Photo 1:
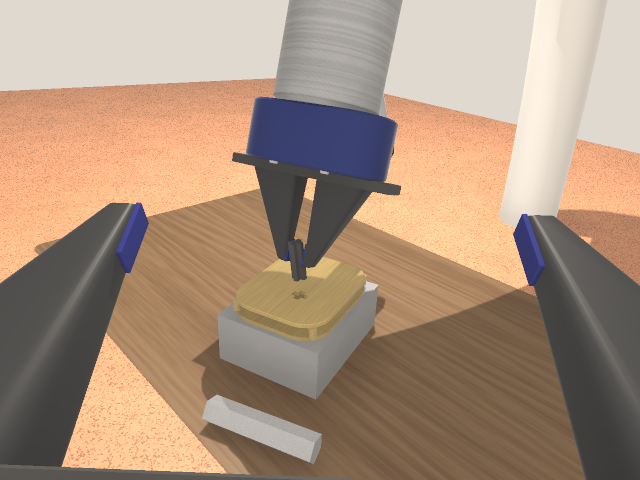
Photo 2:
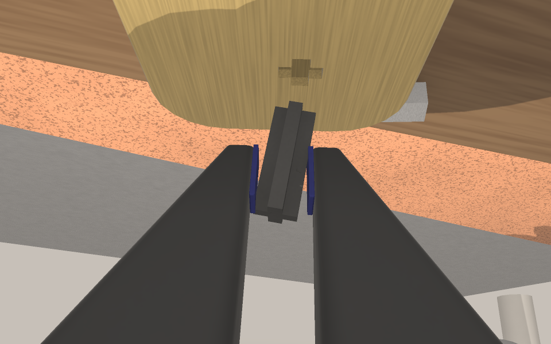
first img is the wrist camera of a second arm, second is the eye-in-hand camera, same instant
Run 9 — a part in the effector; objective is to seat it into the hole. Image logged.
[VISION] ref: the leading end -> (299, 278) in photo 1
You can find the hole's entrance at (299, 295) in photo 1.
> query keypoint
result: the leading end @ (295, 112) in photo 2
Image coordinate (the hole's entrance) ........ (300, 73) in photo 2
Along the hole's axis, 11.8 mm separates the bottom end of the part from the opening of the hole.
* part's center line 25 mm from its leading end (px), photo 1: (295, 242)
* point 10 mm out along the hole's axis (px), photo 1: (300, 281)
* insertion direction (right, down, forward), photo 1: [-0.04, 0.90, 0.43]
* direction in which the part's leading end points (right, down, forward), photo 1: [0.09, 0.93, 0.36]
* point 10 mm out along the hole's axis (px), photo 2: (299, 108)
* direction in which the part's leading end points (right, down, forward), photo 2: [0.19, -0.90, 0.40]
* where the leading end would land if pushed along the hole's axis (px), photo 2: (296, 70)
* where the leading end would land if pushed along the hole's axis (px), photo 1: (299, 293)

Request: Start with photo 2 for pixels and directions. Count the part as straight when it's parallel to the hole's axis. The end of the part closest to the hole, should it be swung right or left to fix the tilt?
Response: It should be swung left.

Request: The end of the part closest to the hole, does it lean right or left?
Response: It leans right.

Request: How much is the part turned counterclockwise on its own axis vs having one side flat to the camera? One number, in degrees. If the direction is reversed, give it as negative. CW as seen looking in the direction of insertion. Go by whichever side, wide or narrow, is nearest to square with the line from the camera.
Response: 4

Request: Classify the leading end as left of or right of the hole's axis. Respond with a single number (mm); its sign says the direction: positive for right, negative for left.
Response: -1

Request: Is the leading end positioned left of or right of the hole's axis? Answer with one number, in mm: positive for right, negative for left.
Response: -1

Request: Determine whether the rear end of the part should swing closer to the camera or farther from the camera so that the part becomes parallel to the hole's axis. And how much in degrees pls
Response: 0°

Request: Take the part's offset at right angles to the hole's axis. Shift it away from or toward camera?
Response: Away

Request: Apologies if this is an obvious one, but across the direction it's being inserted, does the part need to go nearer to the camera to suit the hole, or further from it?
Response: further

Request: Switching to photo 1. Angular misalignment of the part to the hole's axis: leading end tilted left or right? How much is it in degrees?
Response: right, 7°

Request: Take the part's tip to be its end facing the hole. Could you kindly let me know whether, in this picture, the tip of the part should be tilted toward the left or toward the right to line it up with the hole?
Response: The tip should be tilted toward the left.
